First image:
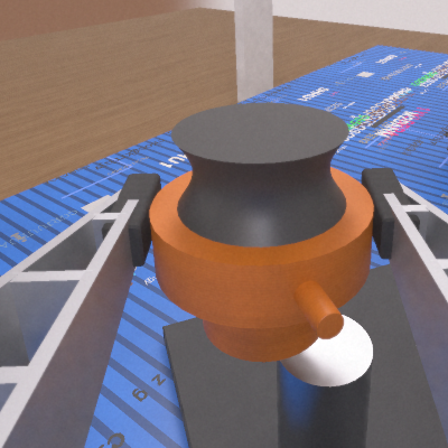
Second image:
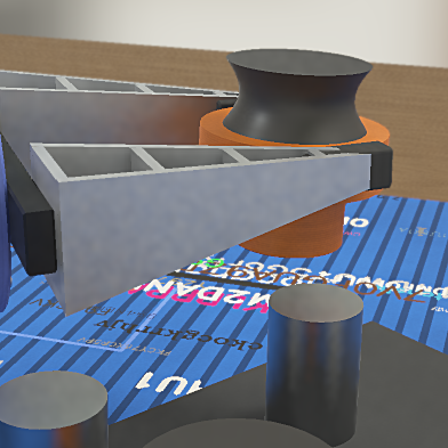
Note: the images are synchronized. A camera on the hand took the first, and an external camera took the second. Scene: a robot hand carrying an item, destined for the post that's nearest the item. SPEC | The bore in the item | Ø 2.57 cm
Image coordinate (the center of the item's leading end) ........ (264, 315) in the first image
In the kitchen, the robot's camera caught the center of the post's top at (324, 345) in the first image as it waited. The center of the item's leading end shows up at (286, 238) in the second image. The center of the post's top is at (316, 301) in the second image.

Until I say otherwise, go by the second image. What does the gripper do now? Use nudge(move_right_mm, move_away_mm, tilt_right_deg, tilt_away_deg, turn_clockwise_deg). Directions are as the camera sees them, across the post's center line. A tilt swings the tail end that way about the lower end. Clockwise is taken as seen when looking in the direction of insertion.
nudge(8.5, -12.7, -2, -1, 0)
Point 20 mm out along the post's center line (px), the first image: (326, 281)
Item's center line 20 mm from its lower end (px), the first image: (263, 243)
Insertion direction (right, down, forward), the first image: [0.01, 0.94, 0.34]
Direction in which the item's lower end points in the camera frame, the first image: [0.01, 0.95, 0.31]
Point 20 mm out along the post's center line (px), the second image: (319, 229)
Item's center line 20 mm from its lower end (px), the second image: (291, 167)
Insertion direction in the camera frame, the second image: [-0.02, 0.95, 0.30]
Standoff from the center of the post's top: 12 mm
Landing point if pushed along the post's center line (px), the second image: (284, 281)
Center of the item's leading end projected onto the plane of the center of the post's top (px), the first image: (265, 354)
